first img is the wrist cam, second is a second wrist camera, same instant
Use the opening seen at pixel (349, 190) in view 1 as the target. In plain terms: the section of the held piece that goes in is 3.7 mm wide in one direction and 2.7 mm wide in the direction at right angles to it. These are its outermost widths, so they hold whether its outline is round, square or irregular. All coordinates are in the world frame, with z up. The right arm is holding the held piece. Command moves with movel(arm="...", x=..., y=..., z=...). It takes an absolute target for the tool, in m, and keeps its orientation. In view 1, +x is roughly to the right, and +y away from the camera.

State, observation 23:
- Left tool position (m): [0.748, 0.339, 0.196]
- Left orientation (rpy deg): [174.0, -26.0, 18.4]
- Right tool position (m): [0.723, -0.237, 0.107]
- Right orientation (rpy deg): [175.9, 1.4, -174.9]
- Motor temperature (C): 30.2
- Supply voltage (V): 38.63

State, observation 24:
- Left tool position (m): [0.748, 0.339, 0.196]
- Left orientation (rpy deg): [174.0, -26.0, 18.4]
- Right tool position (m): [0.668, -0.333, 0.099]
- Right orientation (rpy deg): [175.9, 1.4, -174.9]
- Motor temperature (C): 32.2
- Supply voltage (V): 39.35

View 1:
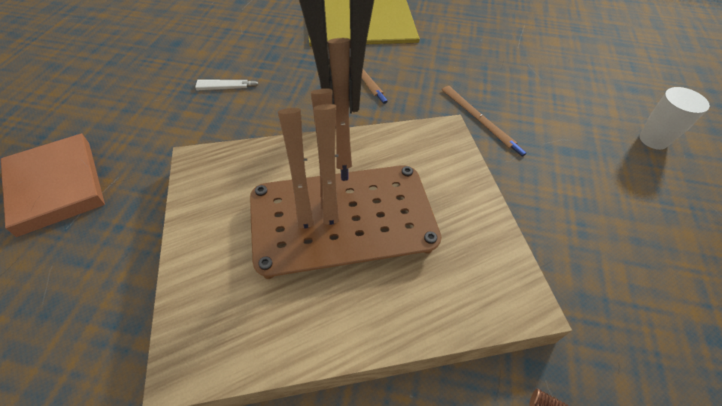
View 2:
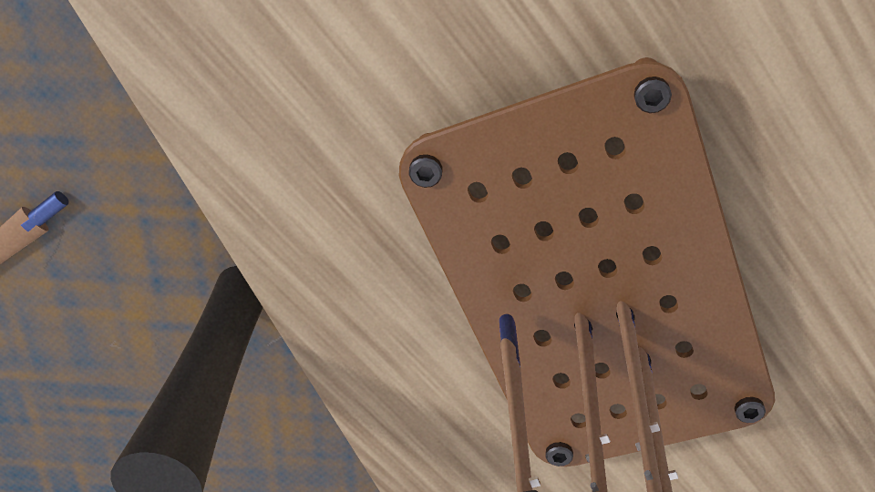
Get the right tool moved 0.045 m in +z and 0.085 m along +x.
movel(arm="right", x=0.753, y=-0.333, z=0.144)

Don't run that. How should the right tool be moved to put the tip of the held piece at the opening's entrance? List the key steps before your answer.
Now at [0.668, -0.333, 0.099]
Move by [0.003, -0.003, -0.005]
x: 0.668 + 0.003 = 0.671
y: -0.333 - 0.003 = -0.336
z: 0.099 - 0.005 = 0.094
=> movel(arm="right", x=0.671, y=-0.336, z=0.094)
